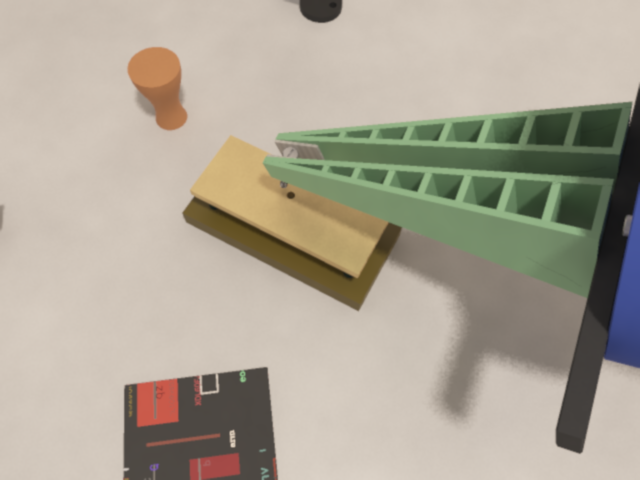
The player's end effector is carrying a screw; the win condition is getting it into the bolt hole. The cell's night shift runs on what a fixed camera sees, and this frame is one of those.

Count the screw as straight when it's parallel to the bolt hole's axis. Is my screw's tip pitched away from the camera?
Yes.
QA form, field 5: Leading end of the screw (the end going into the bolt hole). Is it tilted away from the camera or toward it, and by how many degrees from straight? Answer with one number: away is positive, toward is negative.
5°
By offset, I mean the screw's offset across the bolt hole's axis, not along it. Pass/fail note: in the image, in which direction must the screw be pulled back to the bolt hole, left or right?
Right
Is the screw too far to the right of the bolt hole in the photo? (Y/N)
N
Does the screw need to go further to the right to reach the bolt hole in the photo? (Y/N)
Y
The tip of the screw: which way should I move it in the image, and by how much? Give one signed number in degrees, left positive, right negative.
-8°
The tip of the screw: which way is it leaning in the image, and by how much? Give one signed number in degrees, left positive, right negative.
8°
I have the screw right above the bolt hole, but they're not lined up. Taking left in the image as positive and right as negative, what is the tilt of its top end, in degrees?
-8°
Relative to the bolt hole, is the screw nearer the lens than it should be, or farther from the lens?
Farther
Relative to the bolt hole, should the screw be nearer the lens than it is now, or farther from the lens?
Nearer
